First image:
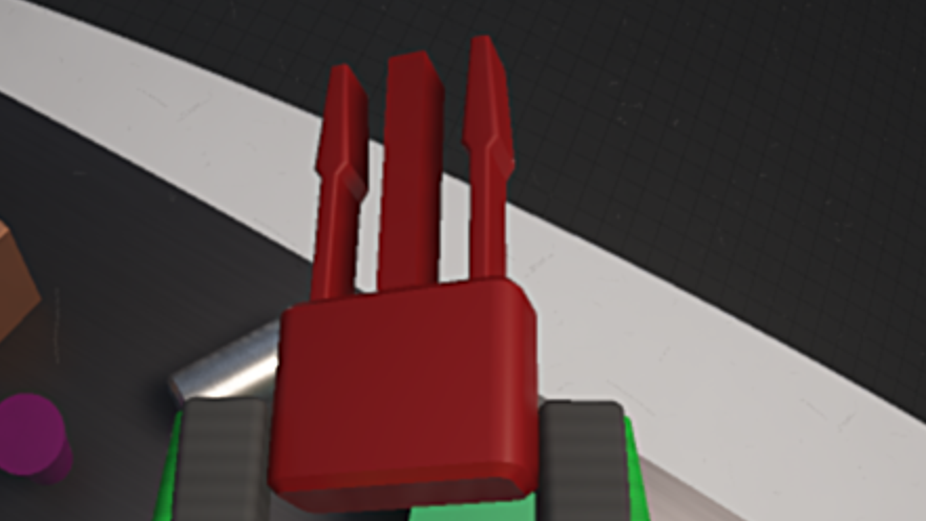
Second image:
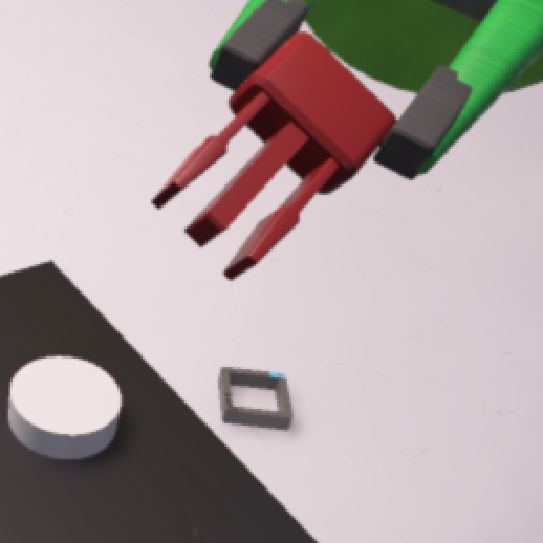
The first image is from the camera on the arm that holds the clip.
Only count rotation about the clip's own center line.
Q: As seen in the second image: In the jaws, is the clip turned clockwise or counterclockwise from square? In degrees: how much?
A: Clockwise, 20 degrees
